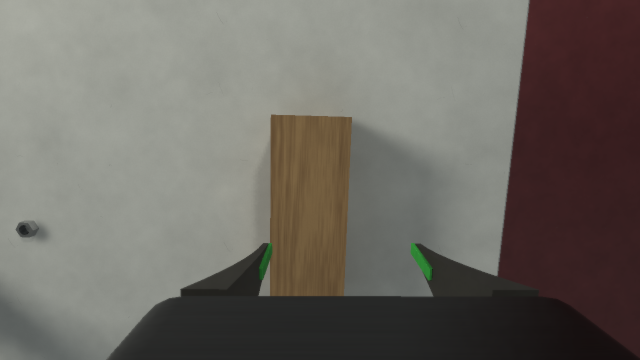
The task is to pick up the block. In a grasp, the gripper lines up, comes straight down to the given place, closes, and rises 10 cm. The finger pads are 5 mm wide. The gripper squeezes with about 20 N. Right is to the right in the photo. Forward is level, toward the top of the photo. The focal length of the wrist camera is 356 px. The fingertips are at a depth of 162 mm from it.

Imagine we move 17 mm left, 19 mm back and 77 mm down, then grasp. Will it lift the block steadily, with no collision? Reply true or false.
false
